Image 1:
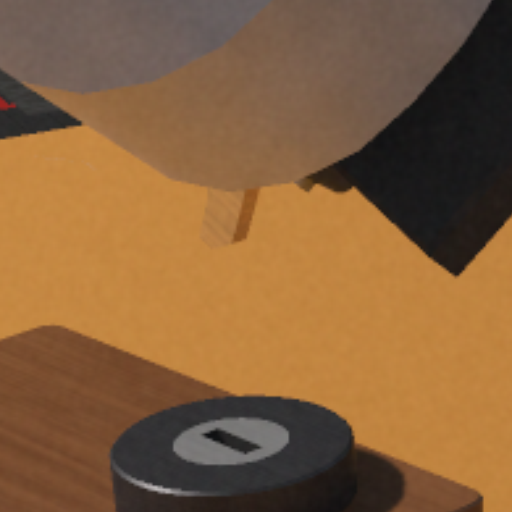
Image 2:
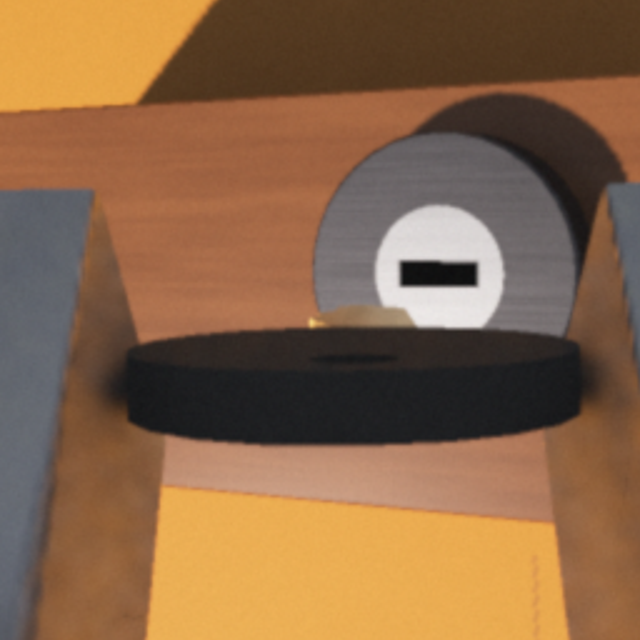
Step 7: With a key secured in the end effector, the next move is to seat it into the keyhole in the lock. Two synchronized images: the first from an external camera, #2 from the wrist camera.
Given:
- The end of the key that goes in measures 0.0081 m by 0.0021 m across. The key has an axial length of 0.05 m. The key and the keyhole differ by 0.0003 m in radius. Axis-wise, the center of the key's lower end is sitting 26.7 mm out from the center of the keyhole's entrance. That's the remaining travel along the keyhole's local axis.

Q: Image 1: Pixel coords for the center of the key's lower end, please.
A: (212, 240)
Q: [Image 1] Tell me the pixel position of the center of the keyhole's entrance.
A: (231, 441)
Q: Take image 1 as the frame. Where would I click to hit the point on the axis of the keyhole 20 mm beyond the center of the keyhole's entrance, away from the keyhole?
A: (216, 285)
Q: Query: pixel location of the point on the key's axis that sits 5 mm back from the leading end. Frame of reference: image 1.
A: (221, 206)
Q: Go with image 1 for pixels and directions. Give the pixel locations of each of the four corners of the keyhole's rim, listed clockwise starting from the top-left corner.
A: (200, 435), (217, 428), (263, 447), (245, 454)
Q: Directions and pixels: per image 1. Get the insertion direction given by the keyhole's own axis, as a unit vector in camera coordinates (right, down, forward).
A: [0.07, 0.90, 0.42]
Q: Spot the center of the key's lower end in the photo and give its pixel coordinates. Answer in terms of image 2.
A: (354, 318)
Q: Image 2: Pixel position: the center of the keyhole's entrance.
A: (438, 274)
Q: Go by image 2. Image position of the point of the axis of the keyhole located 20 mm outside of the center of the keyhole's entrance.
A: (354, 285)
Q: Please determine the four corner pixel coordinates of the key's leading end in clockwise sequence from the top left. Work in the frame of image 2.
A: (338, 305), (368, 305), (369, 331), (339, 331)
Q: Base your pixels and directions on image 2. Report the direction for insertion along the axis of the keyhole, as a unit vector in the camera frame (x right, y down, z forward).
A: [0.41, -0.06, 0.91]
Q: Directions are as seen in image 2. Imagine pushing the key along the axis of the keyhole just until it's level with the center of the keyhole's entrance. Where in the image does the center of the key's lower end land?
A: (466, 296)
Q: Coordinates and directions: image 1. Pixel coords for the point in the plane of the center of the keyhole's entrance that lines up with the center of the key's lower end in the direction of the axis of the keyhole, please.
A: (232, 453)
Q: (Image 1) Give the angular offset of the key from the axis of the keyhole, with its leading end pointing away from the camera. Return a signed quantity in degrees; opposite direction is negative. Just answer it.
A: 20.7
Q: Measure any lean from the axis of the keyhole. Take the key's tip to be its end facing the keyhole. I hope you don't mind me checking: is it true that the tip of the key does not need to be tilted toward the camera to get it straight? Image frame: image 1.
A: No
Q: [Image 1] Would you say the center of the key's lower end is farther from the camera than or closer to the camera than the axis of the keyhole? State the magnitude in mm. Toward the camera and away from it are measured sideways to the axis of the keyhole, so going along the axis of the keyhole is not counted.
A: closer, 3.8 mm
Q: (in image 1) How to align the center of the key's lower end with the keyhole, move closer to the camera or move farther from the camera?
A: farther
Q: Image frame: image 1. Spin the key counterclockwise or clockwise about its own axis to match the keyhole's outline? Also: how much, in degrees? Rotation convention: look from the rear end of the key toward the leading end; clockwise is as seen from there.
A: 0.0 degrees
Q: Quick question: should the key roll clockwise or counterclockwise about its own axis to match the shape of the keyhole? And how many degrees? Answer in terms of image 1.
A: 0.0 degrees
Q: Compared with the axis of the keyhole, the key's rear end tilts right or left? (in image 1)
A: right
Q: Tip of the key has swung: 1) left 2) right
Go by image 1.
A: 1
